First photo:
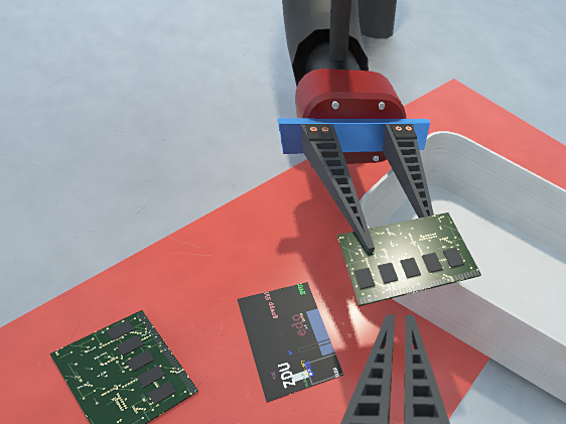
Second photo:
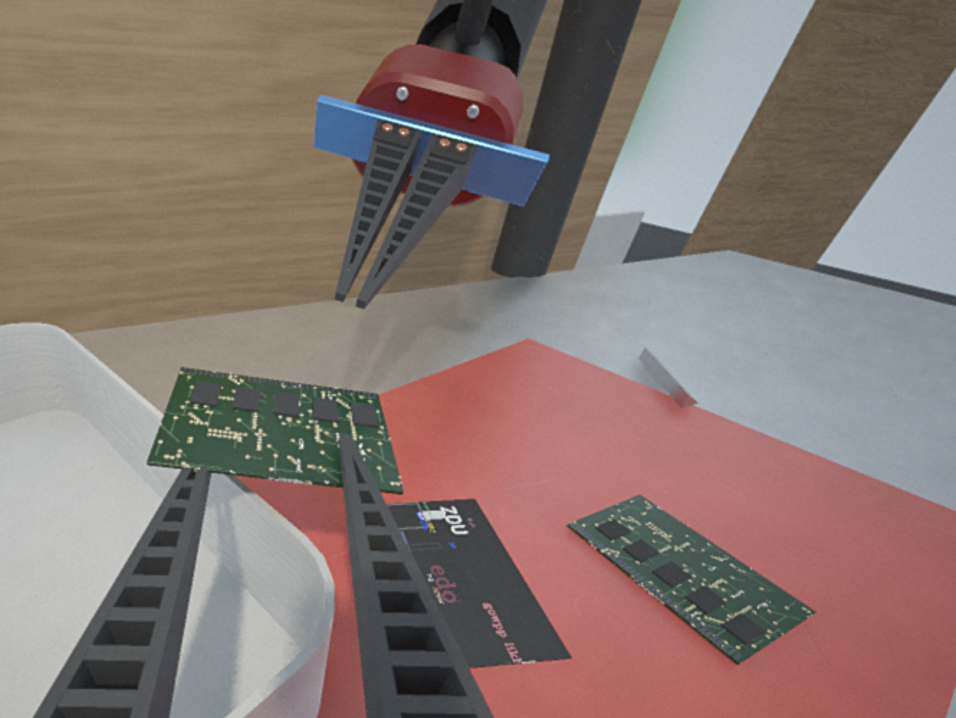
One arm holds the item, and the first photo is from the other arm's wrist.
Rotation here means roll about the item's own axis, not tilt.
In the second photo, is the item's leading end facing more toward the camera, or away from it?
away
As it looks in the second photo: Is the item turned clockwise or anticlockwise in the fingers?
clockwise
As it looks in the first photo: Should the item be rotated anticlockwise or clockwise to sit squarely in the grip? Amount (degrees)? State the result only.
clockwise, 7°
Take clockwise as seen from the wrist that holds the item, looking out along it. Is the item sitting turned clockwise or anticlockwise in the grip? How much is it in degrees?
clockwise, 7°
